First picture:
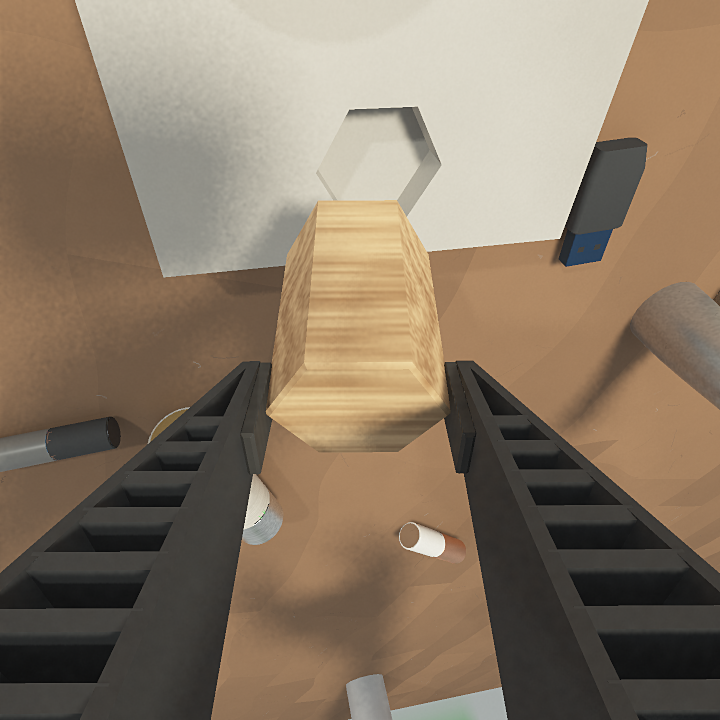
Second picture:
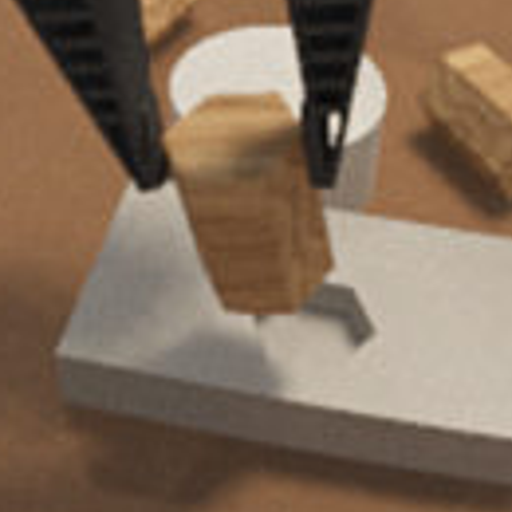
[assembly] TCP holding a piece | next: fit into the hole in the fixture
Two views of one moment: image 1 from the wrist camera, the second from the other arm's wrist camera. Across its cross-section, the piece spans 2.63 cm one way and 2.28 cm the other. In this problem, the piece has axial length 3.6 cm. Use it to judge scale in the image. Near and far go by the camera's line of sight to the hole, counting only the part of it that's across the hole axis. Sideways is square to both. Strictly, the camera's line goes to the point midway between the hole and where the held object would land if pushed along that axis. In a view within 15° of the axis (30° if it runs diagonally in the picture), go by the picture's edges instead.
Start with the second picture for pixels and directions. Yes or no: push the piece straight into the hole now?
No. Tilt the piece's back end 13° to the right and 5° further from the camera, pivoting on its leading end. Roll it 2° clockwise, as seen from its back end. Shift the piece 1.0 cm to the right and 0.6 cm further from the camera. Then guide it straight in.
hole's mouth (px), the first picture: (380, 169)
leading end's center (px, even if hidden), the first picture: (357, 252)
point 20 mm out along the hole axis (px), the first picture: (407, 215)
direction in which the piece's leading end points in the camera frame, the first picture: [0.00, -0.78, 0.62]
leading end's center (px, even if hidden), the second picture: (268, 269)
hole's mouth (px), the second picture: (312, 321)
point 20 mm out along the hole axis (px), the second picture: (320, 253)
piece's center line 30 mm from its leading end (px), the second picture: (238, 158)
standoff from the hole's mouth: 2.0 cm
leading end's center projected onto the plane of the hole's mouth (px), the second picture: (263, 337)
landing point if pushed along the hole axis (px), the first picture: (338, 202)
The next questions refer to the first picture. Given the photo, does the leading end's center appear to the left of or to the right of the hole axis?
left
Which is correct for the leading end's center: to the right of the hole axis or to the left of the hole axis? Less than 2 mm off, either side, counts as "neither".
left
